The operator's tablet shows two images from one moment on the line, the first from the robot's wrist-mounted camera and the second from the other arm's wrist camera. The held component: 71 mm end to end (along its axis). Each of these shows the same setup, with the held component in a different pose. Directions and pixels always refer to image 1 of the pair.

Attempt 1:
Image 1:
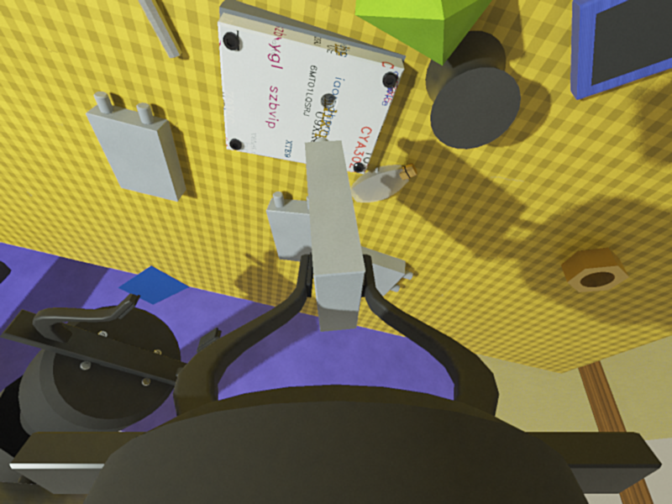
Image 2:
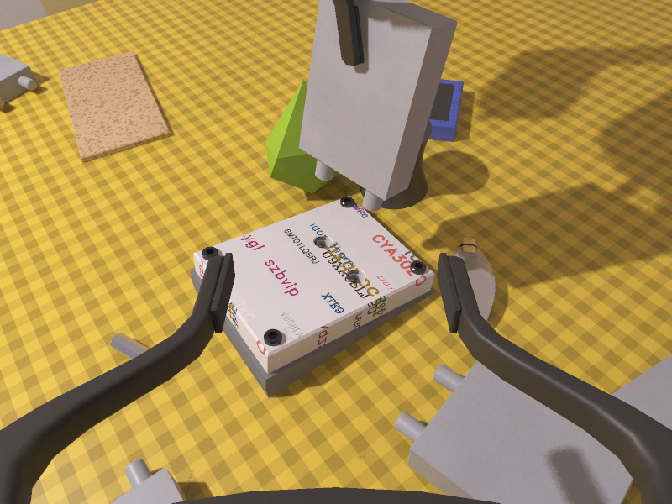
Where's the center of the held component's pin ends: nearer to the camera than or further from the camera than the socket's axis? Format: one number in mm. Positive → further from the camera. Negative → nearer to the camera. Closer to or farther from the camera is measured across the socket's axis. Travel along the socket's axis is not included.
-0.3
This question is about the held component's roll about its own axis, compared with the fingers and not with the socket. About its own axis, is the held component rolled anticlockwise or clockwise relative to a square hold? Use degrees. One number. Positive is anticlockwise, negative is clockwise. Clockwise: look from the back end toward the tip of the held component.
0
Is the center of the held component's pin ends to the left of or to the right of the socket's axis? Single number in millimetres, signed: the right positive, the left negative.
0.2
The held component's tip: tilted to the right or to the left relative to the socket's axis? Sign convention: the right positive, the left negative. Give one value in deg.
-6
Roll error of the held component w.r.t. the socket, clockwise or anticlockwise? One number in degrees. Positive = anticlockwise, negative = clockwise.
13

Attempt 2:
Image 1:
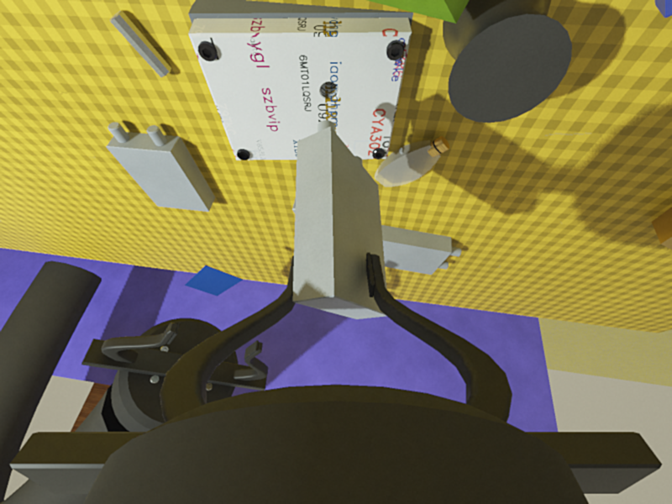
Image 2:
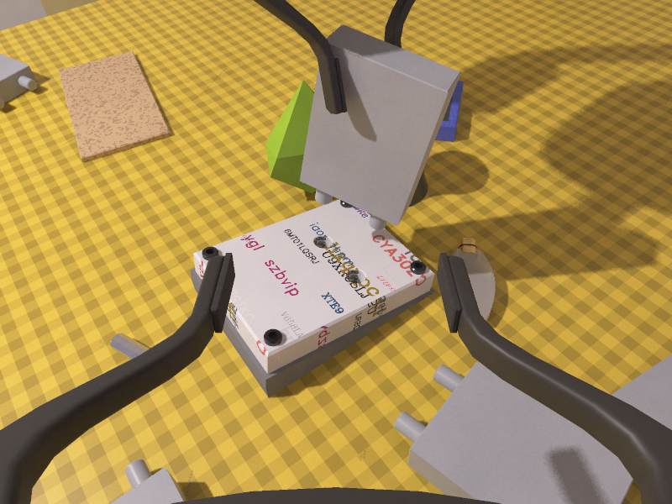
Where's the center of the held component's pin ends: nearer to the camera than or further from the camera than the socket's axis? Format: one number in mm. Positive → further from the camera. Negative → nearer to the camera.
-2.8
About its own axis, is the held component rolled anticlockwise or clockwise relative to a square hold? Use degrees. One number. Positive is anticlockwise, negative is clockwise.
30
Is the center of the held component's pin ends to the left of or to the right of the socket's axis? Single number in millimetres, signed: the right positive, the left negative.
5.1
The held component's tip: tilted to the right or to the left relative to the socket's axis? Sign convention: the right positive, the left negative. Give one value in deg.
-1
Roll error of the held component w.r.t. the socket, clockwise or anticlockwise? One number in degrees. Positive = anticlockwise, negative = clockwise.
30

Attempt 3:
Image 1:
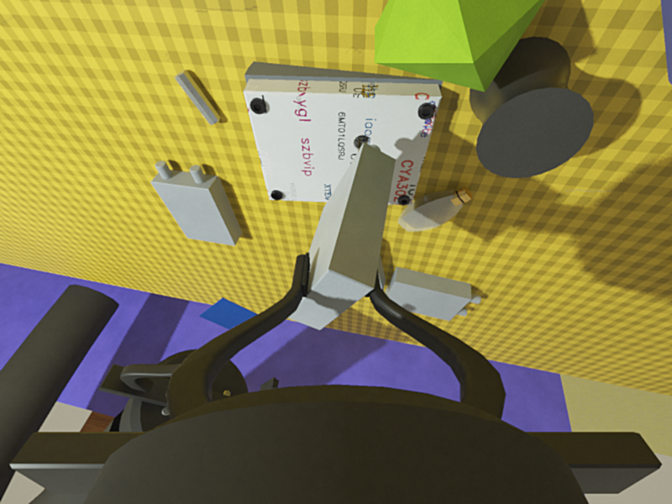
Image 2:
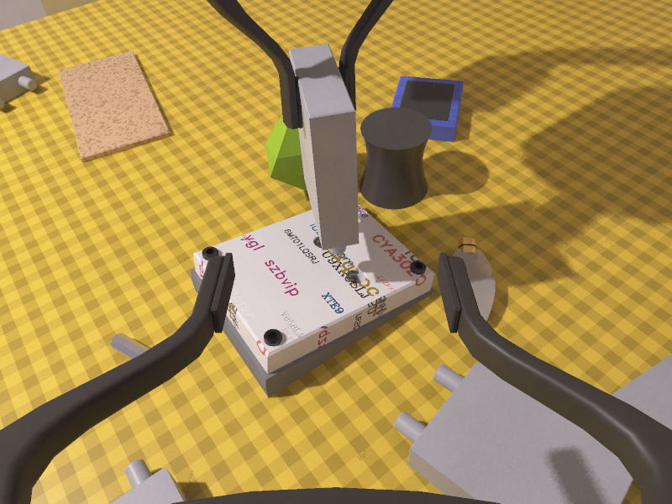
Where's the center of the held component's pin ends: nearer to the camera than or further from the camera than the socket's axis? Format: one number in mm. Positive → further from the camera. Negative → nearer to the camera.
-6.7
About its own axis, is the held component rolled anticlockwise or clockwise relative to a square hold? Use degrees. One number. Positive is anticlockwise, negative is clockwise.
-24
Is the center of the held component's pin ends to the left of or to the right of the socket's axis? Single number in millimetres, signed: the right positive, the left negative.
-0.4
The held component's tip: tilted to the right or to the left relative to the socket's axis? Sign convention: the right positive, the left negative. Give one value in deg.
9
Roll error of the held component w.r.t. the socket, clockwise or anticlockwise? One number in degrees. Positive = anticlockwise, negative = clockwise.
-24

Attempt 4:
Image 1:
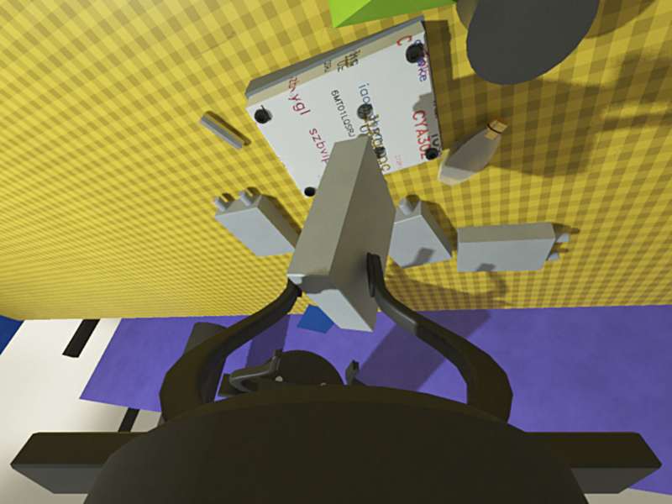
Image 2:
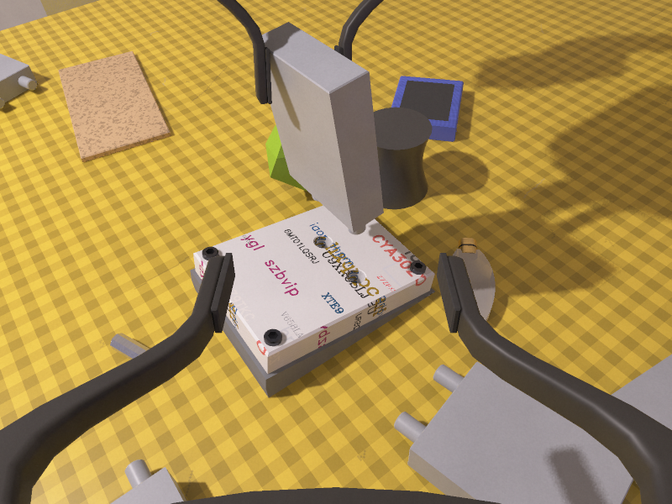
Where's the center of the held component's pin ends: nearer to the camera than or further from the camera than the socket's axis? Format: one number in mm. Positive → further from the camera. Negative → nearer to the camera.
-2.3
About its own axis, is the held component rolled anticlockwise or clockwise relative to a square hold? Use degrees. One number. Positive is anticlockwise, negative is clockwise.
23
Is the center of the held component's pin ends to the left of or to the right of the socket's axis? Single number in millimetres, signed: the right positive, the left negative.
-1.7
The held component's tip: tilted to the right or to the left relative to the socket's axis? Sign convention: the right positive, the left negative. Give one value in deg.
15
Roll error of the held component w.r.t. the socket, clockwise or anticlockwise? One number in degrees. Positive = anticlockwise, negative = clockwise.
1
